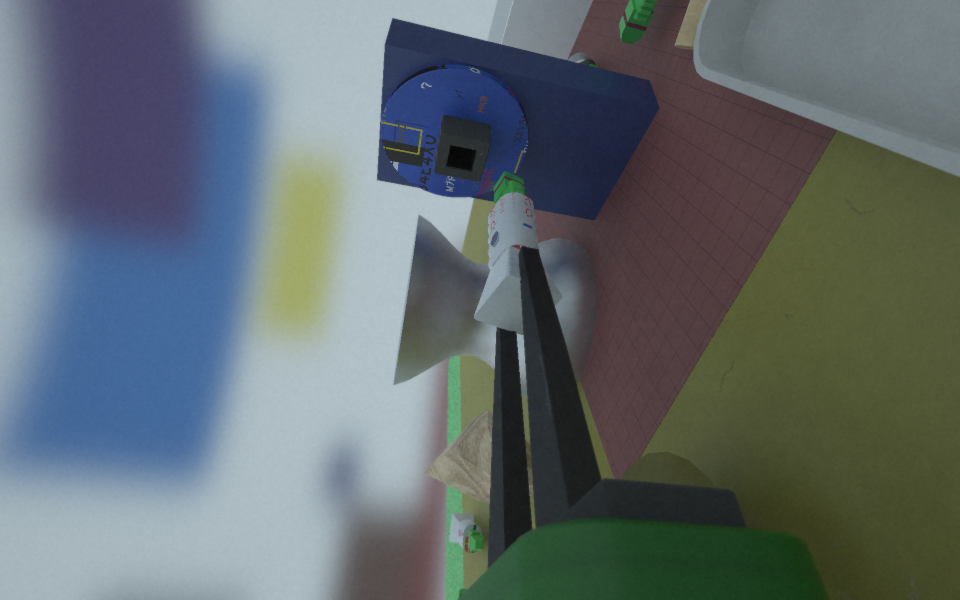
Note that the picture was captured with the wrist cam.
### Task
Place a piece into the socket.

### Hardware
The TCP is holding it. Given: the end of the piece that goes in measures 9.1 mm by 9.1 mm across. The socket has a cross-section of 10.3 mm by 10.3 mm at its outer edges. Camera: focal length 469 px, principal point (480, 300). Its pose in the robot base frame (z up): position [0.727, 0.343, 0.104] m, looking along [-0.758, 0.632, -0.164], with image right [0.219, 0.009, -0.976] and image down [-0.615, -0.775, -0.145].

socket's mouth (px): (461, 159)
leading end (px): (508, 177)
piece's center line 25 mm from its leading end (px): (510, 214)
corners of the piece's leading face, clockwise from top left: (506, 171), (515, 175), (510, 184), (500, 179)
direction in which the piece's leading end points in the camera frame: [0.00, -0.75, 0.67]
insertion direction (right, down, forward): [0.02, -0.81, 0.59]
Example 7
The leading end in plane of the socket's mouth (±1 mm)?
yes
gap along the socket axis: 0.4 mm
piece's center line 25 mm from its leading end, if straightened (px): (509, 219)
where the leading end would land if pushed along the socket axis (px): (508, 177)
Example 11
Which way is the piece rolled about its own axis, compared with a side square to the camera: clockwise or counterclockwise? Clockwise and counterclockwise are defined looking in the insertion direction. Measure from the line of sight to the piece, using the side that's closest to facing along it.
clockwise
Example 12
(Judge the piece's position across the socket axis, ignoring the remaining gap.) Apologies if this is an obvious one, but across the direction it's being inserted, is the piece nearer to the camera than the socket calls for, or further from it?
further
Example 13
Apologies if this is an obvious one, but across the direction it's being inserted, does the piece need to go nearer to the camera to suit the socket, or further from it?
nearer
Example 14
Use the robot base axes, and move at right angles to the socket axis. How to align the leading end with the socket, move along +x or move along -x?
+x
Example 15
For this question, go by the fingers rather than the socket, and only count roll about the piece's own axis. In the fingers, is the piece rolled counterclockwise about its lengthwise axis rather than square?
no
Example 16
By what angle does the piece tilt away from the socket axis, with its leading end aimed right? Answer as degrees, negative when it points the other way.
-1
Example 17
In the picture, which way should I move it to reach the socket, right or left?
left
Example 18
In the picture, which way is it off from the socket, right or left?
right
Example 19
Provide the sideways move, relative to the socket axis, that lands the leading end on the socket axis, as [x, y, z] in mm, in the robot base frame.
[4.4, -0.2, 21.1]
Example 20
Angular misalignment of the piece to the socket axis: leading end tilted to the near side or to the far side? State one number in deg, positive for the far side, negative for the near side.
+5
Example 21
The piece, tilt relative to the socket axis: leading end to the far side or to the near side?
far side
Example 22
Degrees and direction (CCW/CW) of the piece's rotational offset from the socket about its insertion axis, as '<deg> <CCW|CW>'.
15 CW
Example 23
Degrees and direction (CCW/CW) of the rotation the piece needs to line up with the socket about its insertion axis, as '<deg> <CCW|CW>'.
15 CCW
